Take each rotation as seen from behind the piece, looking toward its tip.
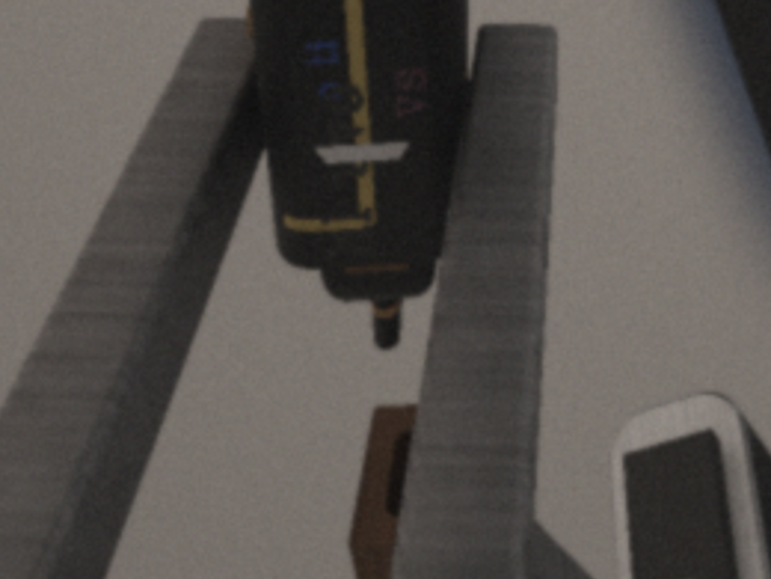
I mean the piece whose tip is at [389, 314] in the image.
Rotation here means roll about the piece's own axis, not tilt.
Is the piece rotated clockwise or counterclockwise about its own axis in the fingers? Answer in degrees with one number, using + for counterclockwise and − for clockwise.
6
